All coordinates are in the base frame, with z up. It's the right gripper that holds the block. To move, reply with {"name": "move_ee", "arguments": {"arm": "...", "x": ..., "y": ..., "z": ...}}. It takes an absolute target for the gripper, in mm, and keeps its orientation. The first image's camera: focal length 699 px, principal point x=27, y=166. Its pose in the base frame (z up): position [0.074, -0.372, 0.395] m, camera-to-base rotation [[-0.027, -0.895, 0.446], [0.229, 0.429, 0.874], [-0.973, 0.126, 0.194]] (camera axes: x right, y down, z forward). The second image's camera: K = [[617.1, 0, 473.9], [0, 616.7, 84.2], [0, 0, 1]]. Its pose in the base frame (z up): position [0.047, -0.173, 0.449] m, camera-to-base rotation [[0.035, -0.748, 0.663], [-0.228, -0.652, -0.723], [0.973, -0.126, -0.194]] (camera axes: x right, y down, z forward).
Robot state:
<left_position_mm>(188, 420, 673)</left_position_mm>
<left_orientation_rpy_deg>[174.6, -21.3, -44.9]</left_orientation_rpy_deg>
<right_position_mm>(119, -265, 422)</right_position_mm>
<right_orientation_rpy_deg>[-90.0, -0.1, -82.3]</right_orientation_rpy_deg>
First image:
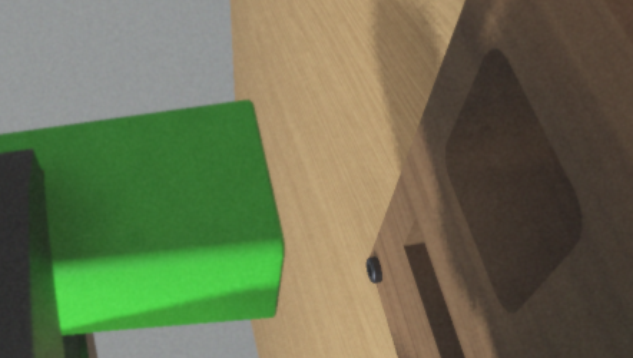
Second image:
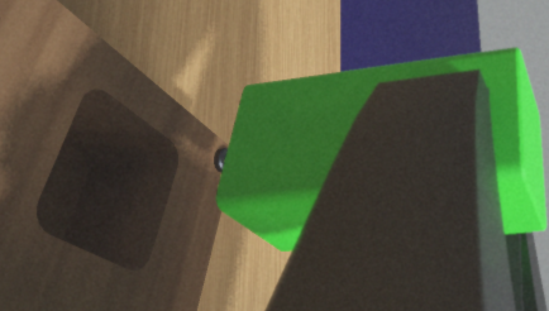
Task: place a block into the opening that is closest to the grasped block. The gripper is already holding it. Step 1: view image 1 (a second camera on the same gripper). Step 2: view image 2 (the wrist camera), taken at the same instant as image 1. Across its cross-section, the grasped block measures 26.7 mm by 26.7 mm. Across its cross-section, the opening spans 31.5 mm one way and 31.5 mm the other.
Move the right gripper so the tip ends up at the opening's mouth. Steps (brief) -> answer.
Now at (119, -265, 422)
Move by (0, 1, -34)
x: 119 + 0 = 119
y: -265 + 1 = -264
z: 422 - 34 = 388
Answer: {"name": "move_ee", "arguments": {"arm": "right", "x": 119, "y": -264, "z": 388}}
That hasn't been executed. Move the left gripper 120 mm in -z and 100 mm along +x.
{"name": "move_ee", "arguments": {"arm": "left", "x": 288, "y": 420, "z": 553}}
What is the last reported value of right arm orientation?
[-90.0, -0.1, -82.3]
